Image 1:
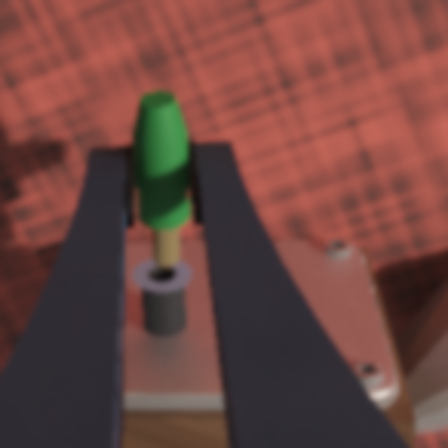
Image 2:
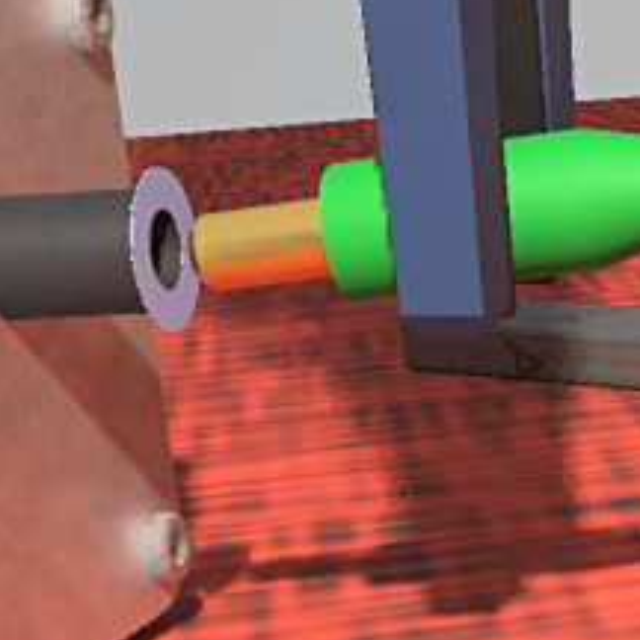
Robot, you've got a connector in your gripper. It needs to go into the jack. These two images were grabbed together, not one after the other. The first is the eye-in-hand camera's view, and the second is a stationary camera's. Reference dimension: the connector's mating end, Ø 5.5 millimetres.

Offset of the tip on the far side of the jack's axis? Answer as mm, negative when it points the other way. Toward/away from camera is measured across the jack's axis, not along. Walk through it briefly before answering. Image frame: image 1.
Image 1: tip at (166, 261), jack at (162, 274)
Image 2: tip at (199, 254), jack at (165, 249)
Let g be the gap along the axis, d the offset away from image 1's camera, and s the offset to the right in image 1
s ≈ 1.0 mm
In image 1 it looks 2.5 mm out along the axis: 0.83 g + 0.56 d = 2.5
In image 2 it looks 0.4 mm across the axis (down is positive): 0.98 d + 0.18 s = 0.4
Solving: g = 2.9 mm, d = 0.2 mm
Answer: 0.2
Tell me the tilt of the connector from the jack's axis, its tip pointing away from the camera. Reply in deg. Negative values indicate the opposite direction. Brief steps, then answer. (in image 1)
If it were straight, the connector would be seen about 57° from end-on
It's seen about 52° from end-on
Its tail end leans 57 - 52 = 5° toward the camera, so its tip points away from the camera
Answer: 5
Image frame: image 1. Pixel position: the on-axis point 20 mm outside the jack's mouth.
(157, 185)
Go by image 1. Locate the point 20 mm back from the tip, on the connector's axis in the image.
(161, 175)
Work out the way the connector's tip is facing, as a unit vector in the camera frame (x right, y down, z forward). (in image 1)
[0.10, 0.85, 0.53]
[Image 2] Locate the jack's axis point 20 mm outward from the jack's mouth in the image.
(436, 236)
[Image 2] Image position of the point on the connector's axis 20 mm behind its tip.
(468, 216)
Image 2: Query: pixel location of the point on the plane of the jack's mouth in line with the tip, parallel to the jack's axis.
(161, 256)
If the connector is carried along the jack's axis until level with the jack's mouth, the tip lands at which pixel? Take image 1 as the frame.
(167, 273)
